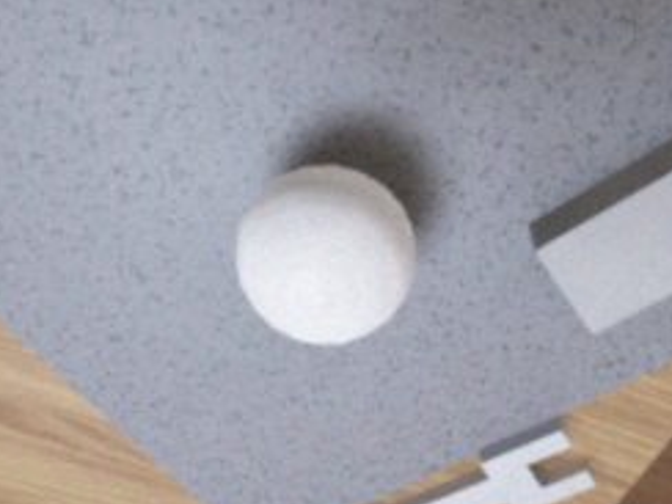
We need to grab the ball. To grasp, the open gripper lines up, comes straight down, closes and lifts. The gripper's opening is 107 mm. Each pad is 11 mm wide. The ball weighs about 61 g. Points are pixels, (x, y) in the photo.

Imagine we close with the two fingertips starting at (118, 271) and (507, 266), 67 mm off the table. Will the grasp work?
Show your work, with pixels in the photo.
Way in: clear.
Between the pads: nothing. They close 11 mm short of it.
Answer: No.
